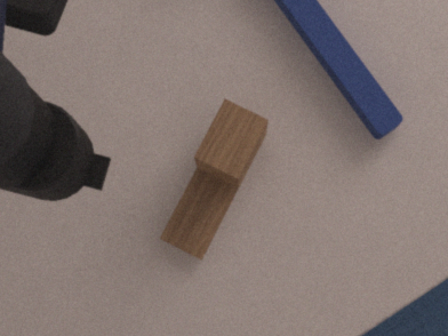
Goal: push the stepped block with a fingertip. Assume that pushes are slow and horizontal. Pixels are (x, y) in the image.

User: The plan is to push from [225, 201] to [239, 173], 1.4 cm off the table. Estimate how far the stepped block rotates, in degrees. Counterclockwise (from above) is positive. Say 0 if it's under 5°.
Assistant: 12
